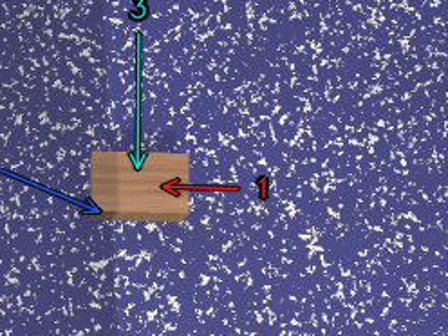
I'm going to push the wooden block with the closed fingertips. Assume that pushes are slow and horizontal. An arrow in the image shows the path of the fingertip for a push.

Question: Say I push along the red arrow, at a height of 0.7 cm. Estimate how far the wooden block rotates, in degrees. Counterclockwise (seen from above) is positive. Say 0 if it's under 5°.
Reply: 0
